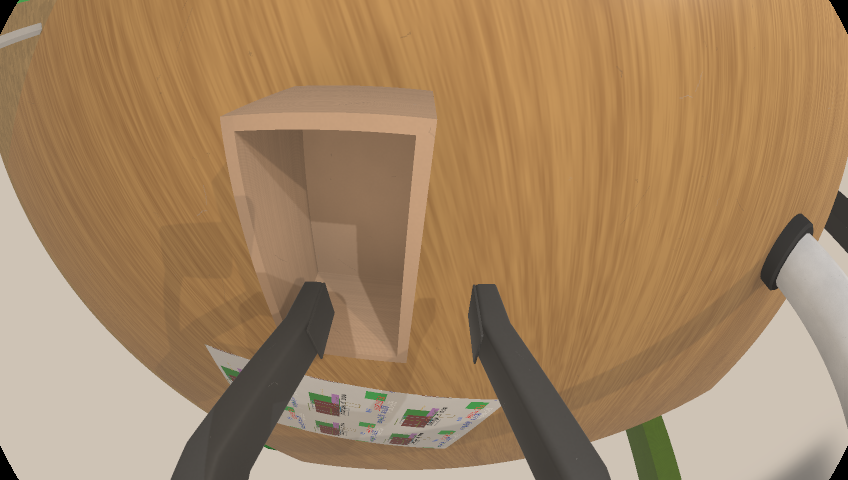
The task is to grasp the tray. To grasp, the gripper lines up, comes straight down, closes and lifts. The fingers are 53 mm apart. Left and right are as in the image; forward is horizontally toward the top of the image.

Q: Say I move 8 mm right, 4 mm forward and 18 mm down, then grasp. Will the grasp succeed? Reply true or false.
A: true

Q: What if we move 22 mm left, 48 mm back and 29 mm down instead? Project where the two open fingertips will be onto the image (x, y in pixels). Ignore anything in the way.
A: (324, 315) and (415, 318)

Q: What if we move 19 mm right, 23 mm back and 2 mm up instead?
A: (384, 340) and (507, 338)

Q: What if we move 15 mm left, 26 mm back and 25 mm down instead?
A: (324, 294) and (428, 297)

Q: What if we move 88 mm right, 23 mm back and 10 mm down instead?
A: (534, 314) and (622, 306)
